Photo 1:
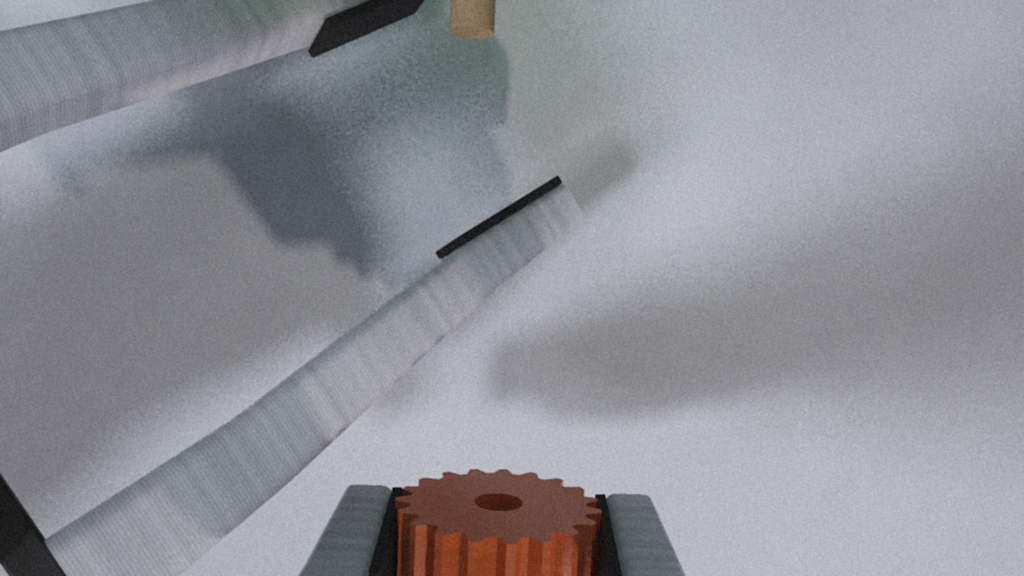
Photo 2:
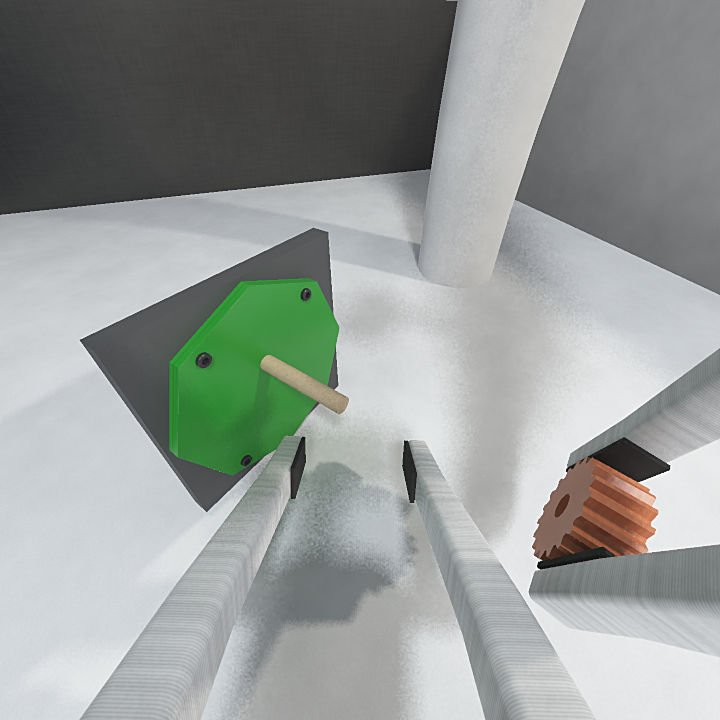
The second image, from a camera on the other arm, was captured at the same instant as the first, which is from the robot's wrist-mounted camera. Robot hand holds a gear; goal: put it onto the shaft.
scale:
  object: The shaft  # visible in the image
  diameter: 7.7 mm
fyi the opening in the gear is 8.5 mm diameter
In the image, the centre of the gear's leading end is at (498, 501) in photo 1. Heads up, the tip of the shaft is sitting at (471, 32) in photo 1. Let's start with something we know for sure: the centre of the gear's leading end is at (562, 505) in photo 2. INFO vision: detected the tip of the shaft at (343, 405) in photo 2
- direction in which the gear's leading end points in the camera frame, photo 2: [-0.81, -0.47, 0.36]
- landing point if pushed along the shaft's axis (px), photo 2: (354, 394)
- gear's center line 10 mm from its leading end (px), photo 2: (595, 526)

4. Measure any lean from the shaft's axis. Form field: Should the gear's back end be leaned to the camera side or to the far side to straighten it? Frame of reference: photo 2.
The back end should be leaned 5° to the camera side.

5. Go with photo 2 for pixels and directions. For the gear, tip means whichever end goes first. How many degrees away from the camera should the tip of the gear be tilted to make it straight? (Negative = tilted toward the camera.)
5°

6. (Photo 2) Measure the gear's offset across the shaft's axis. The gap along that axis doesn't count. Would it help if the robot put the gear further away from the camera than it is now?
No

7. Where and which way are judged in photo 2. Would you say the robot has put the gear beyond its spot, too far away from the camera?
Yes
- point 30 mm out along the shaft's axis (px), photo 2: (408, 442)
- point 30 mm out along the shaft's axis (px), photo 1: (465, 207)
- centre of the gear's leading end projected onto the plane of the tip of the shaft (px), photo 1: (517, 35)

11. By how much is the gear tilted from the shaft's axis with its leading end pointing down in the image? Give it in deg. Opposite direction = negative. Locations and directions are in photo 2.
-4

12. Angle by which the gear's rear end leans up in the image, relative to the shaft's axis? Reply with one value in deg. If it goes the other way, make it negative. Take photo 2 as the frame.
-4
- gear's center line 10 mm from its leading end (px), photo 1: (495, 557)
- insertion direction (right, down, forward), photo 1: [0.04, -1.00, -0.01]

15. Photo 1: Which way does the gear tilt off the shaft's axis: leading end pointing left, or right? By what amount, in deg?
0 degrees
